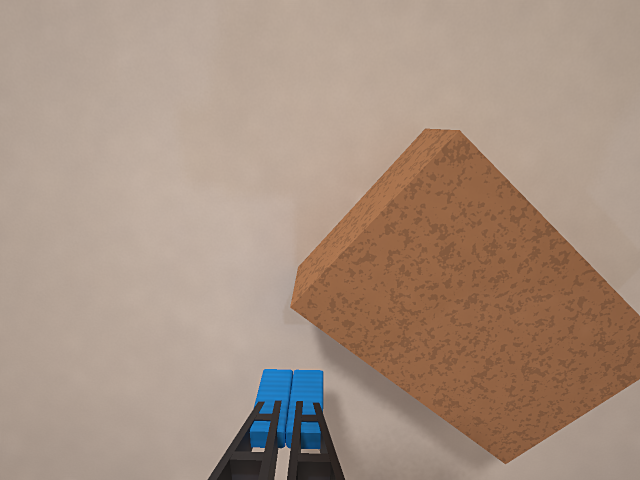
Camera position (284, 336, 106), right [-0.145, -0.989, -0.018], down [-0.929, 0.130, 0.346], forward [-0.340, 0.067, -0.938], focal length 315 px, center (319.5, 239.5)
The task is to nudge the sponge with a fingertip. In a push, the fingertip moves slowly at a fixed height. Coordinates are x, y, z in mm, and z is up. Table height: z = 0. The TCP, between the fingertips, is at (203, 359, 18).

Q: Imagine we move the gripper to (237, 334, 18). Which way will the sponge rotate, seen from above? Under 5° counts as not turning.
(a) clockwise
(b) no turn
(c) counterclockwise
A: a
